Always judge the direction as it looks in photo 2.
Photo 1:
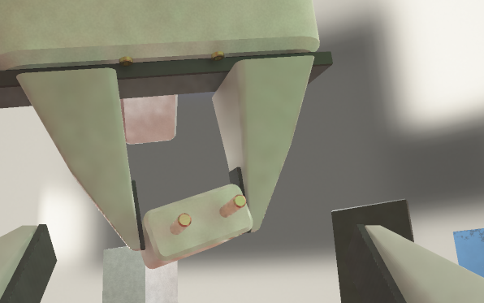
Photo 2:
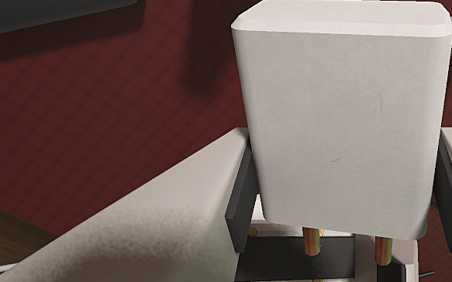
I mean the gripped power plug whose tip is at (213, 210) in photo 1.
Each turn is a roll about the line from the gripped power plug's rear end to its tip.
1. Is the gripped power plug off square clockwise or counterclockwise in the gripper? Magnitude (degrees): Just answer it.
10.4° clockwise
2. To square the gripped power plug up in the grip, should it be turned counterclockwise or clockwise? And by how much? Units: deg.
10.4° counterclockwise
